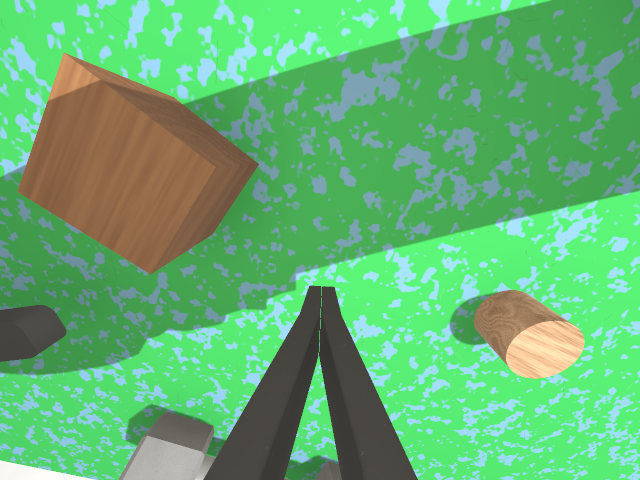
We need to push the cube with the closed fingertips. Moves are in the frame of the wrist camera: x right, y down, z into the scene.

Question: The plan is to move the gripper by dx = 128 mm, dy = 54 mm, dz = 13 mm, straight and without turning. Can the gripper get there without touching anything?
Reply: Yes.

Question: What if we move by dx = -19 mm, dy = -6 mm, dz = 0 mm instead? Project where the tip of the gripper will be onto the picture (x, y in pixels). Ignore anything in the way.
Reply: (279, 292)
